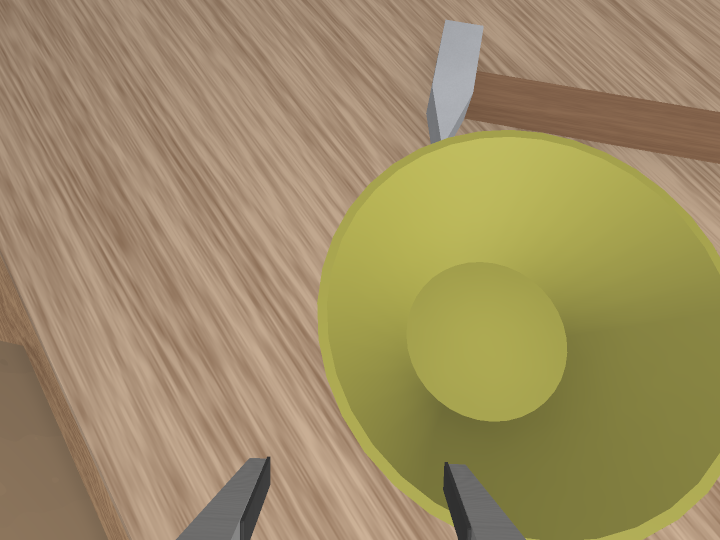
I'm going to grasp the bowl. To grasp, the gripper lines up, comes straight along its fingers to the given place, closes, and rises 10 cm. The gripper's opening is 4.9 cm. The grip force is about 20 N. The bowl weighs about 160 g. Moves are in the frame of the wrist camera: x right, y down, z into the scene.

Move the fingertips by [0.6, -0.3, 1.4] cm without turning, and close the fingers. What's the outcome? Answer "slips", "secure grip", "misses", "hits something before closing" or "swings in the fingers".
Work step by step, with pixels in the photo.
Open fingertips: [298, 439] and [452, 443]
Their height above the table: 6.3 cm
Way in: clear.
Between the pads: nothing. They close 0.1 cm short of it.
Answer: misses

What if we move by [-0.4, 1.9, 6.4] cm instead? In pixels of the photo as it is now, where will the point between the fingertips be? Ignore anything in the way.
[348, 448]

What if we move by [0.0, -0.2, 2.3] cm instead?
[357, 435]

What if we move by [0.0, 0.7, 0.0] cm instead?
[357, 498]

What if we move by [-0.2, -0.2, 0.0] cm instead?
[350, 464]

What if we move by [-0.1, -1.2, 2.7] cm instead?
[355, 401]

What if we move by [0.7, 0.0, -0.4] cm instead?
[384, 479]
